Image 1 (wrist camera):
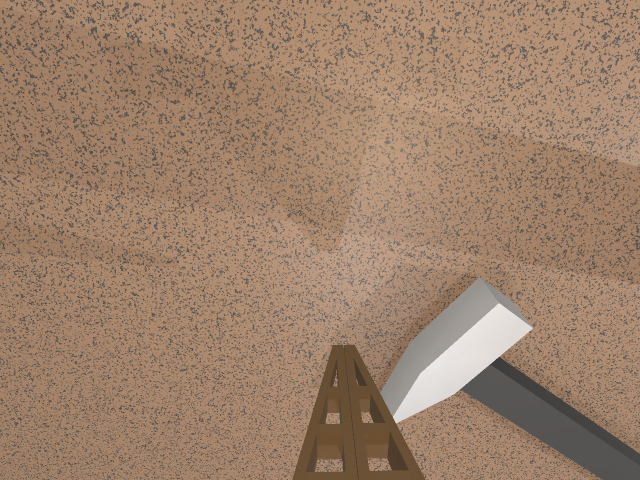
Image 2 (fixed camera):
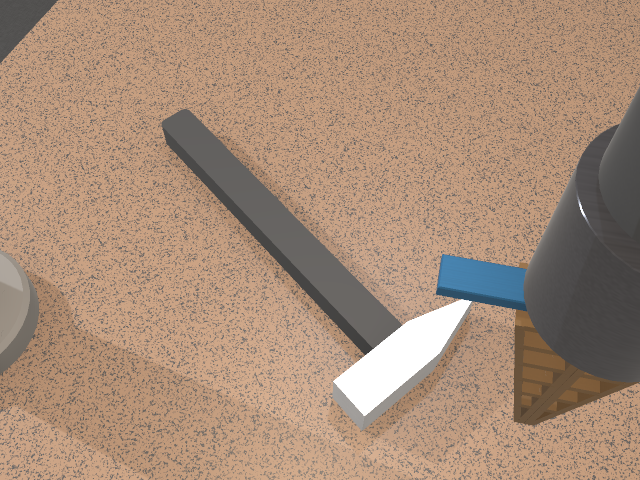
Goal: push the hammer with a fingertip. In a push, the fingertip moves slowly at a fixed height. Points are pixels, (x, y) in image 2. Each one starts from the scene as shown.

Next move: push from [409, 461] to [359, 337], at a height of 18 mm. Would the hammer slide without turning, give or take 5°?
No

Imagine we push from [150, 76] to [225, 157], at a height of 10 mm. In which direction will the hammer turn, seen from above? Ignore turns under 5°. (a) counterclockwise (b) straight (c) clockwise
b
